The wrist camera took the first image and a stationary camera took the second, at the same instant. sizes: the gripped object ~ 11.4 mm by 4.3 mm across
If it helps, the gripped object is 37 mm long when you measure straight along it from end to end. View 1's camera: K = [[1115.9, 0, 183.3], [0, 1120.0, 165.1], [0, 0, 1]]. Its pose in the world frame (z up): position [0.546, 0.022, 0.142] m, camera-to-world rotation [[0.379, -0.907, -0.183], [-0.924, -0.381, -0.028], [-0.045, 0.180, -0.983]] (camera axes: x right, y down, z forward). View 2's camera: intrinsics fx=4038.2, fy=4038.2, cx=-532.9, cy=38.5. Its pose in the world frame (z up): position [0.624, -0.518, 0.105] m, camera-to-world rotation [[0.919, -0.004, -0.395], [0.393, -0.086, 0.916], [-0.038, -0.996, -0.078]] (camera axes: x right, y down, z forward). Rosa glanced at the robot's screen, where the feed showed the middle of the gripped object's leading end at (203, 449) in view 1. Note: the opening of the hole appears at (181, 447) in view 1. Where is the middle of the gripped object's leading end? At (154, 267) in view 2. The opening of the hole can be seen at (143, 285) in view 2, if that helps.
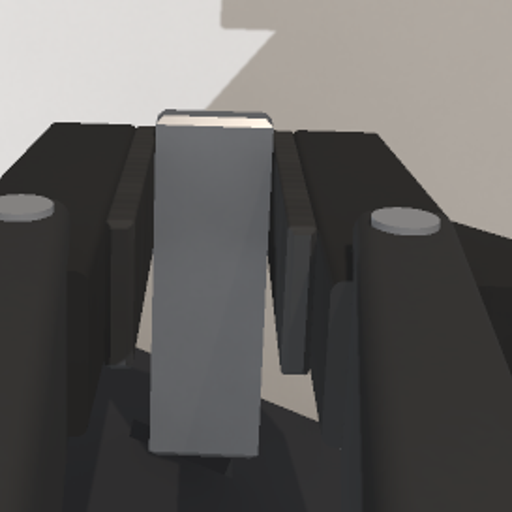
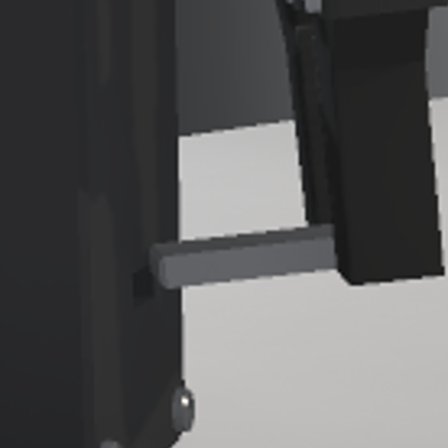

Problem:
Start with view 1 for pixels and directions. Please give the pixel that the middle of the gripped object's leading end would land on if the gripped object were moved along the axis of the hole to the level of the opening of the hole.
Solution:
(196, 465)
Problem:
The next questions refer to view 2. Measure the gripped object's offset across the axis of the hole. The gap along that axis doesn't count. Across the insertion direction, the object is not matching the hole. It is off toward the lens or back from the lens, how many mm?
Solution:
Toward the lens, 2.3 mm.
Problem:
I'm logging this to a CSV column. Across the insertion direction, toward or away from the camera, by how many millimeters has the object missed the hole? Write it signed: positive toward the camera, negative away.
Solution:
2.3
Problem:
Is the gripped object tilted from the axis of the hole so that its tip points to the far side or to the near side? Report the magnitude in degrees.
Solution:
Near side, 20°
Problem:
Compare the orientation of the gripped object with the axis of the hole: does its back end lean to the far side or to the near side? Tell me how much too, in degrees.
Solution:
Far side, 20°
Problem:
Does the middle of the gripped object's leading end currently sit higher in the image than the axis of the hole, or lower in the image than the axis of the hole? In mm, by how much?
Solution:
Higher, 2.5 mm
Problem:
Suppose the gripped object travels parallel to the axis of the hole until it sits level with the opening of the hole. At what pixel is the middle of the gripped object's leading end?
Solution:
(139, 266)
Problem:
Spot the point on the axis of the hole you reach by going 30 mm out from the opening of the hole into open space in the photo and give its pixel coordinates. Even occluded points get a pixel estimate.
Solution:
(370, 290)
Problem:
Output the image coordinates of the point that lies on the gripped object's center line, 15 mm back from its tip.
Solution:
(268, 253)
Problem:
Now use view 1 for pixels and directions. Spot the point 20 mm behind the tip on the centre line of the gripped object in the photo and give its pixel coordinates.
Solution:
(209, 274)
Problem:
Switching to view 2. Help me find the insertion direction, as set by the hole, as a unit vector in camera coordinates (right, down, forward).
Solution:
[-0.92, 0.00, 0.39]
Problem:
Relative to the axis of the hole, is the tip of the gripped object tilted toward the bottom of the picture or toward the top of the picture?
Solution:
Down
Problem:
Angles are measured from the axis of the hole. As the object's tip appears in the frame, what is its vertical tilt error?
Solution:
Tip tilted down
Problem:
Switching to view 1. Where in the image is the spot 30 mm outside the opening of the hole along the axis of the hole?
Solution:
(289, 201)
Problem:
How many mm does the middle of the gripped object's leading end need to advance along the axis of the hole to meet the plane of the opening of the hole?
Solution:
2.0 mm
